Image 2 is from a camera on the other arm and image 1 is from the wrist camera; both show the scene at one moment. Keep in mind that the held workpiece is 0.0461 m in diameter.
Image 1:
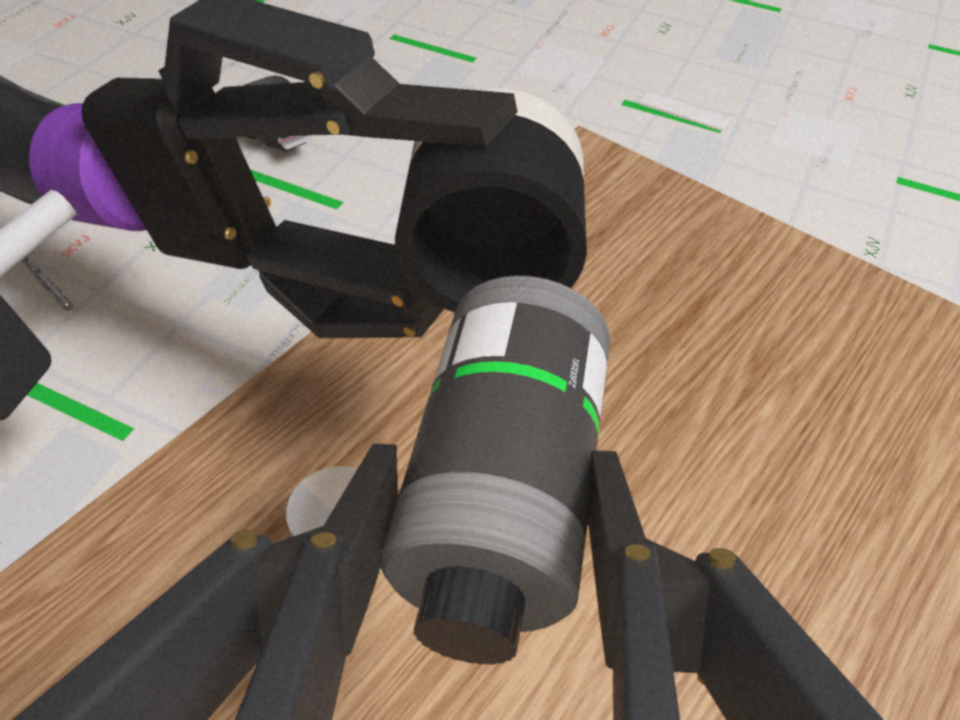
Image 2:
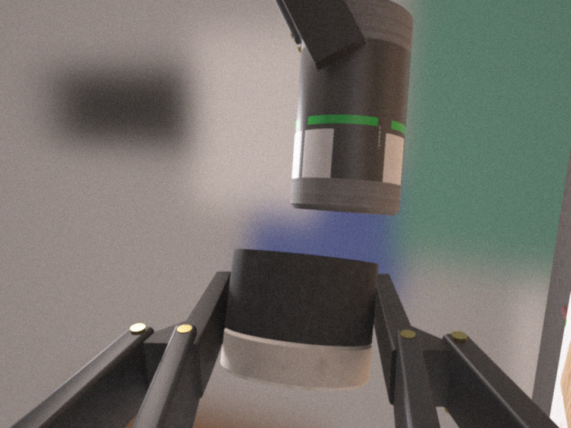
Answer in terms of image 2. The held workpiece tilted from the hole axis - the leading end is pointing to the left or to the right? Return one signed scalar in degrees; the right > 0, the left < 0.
1
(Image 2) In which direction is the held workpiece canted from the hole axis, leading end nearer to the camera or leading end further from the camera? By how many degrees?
further, 8 degrees
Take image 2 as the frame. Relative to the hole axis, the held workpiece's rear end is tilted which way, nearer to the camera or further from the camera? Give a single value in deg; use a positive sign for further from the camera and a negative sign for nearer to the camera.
-8
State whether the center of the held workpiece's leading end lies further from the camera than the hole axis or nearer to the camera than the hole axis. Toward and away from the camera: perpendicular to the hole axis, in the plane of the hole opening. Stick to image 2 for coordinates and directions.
further
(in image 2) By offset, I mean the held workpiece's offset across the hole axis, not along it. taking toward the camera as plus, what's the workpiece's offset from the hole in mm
-10.4 mm
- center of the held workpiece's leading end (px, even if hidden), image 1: (531, 330)
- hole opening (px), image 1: (490, 252)
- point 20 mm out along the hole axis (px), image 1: (486, 298)
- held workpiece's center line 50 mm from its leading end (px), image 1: (501, 472)
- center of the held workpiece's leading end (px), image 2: (343, 211)
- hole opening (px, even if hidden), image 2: (305, 257)
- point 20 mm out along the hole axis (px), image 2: (310, 208)
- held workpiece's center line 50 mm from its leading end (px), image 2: (352, 94)
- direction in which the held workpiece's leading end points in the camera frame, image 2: [-0.07, 1.00, 0.01]
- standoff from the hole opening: 21.2 mm
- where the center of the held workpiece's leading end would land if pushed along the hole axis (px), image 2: (339, 261)
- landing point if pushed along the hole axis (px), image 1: (532, 281)
